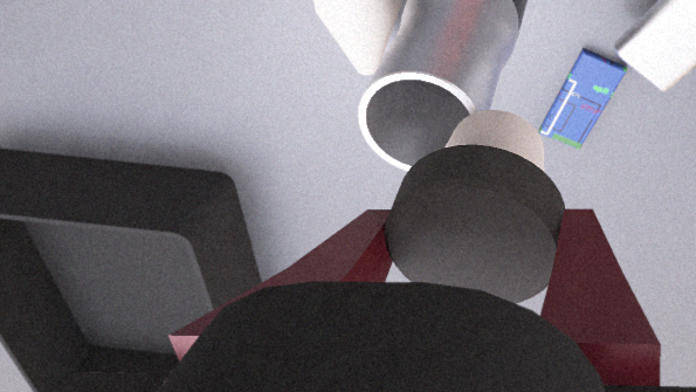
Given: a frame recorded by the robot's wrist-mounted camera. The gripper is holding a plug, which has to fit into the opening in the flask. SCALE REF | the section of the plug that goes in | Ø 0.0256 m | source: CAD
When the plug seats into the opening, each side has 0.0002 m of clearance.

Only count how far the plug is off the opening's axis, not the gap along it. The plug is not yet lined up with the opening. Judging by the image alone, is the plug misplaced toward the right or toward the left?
Toward the right
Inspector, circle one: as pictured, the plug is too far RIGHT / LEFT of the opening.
Right
